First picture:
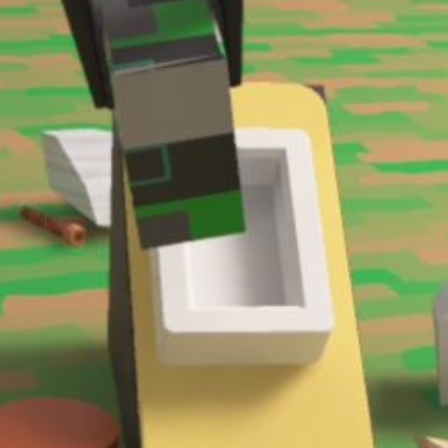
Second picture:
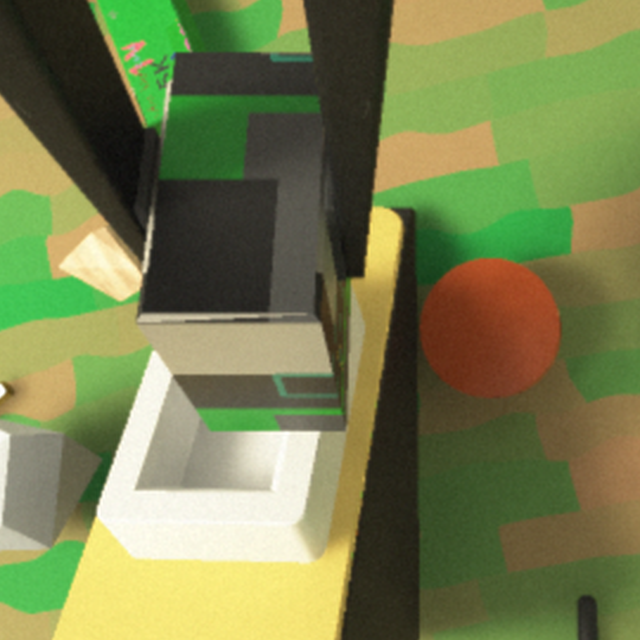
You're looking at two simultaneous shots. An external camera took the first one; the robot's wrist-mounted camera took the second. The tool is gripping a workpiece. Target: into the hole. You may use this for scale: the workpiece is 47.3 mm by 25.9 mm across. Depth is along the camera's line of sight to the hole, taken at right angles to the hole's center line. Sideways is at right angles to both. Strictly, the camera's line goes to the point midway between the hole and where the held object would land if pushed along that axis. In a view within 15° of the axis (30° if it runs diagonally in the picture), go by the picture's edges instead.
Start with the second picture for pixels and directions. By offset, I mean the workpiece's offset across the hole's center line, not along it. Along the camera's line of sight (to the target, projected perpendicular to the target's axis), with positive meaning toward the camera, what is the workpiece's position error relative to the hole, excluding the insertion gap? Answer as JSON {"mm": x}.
{"mm": 8.2}

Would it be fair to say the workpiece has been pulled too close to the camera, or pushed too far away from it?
pulled

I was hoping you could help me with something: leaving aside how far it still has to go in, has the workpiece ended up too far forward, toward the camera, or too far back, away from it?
forward

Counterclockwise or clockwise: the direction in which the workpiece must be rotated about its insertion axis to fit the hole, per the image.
clockwise

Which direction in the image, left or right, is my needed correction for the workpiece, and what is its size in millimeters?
Left, 16.1 mm

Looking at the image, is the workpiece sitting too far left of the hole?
No

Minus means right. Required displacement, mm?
16.1 mm

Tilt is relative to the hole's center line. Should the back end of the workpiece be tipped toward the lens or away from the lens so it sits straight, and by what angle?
Away from the lens, 19°

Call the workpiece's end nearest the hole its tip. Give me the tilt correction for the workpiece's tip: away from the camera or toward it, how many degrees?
Toward the camera, 19°

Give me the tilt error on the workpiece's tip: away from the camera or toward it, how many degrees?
Away from the camera, 19°
